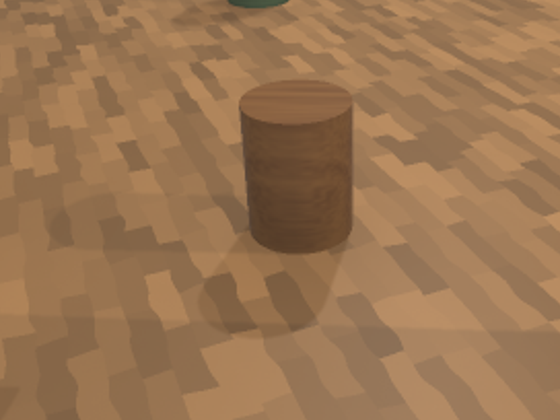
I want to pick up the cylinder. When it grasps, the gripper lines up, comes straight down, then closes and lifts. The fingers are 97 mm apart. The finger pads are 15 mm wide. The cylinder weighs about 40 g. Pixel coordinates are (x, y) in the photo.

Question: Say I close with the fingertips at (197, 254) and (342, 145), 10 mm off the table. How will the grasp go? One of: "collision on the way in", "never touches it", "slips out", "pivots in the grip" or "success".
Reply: success
